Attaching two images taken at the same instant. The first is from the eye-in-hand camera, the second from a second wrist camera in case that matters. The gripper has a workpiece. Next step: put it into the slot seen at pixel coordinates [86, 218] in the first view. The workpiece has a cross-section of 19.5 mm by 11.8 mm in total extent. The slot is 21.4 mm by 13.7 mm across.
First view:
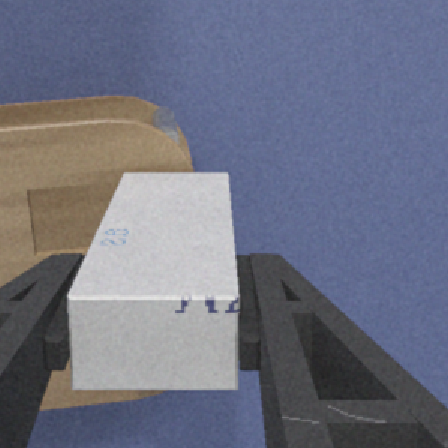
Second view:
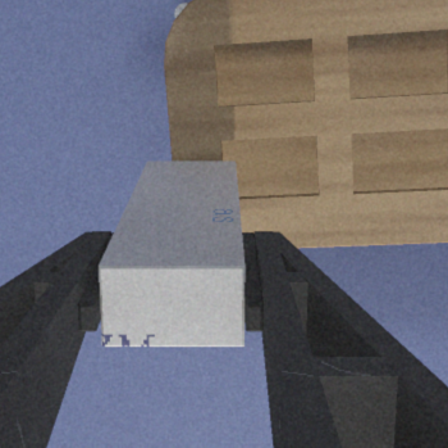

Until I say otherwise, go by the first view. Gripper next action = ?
Tilt the workpiece's tail end 5° to the right, pivoting on its leading end. Roll it 4° anticlockwise, as seen from its tail end. Shift the workpiece 17 mm to the left and 5 mm further from the camera. Then slide it straight in.
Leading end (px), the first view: [176, 202]
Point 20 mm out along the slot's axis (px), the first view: [78, 257]
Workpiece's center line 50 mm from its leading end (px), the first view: [159, 311]
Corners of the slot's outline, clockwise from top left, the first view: [26, 189], [138, 179], [145, 245], [35, 256]
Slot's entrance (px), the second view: [269, 168]
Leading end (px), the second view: [191, 186]
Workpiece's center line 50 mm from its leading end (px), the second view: [176, 278]
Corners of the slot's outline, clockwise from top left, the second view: [220, 140], [316, 135], [319, 195], [224, 200]
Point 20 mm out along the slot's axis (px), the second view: [268, 189]
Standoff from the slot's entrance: 3 mm
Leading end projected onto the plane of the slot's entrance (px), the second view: [193, 183]
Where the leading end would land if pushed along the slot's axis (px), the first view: [175, 197]

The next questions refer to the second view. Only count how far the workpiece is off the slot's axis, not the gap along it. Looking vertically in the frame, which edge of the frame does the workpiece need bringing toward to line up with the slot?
The top edge

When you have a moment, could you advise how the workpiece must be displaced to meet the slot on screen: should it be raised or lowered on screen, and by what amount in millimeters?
Raised, 4 mm
